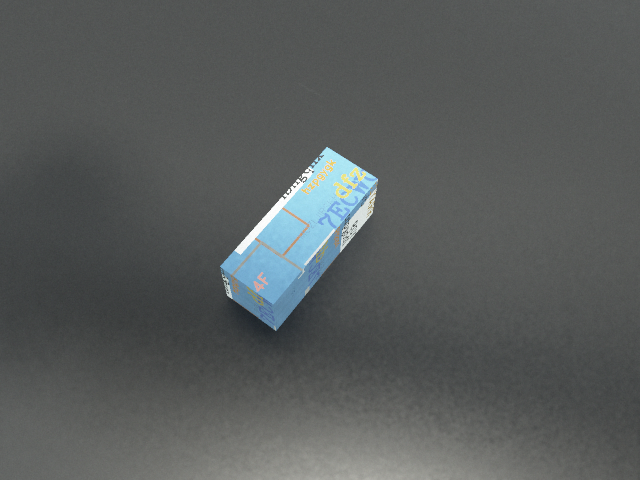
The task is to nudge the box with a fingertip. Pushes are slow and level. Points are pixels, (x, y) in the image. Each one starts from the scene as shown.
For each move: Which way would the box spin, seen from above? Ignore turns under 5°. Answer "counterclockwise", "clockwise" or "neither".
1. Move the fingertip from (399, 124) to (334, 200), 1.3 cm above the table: neither
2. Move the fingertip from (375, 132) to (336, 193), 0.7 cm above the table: neither
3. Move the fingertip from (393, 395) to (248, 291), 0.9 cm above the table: clockwise
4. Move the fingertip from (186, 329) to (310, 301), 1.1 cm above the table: counterclockwise
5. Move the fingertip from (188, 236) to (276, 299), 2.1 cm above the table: counterclockwise
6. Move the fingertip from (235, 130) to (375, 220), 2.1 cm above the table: clockwise
